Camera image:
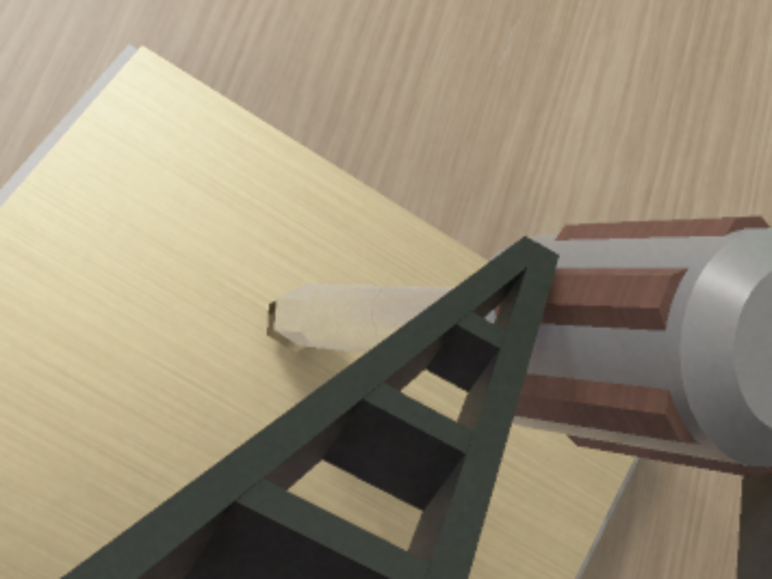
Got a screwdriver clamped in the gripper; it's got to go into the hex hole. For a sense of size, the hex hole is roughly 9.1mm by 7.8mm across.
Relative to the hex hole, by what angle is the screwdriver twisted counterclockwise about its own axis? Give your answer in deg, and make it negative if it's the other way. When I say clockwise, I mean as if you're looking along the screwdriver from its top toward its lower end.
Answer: 2
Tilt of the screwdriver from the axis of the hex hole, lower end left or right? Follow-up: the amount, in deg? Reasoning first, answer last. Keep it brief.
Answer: Lower end at x=300, y=314
50 mm back along its center line: x=484, y=326
If it were straight, that would be at x=367, y=211
The difference has a component of 134.9 px right
At about 9.32 px/mm, that's 134.9 / 9.32 = 14.5 mm
Its top leans asin(14.5 / 50) = 17° that way, so its lower end points left
So: 17 deg left
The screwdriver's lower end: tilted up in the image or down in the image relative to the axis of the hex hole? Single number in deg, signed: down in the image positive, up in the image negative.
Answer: -12
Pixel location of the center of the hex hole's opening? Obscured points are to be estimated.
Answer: x=297, y=320
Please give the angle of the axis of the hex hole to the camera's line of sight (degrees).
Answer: 14
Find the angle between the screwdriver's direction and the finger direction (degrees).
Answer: 50
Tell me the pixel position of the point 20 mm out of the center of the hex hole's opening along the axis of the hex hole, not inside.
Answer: x=319, y=286
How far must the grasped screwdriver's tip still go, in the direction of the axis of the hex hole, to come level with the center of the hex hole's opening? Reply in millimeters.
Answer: Can't tell exactly from nearly end-on: about 0 to 7 mm. A side view would help.
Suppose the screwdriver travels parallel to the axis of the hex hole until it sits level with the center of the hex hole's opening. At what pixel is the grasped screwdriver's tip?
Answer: x=296, y=319
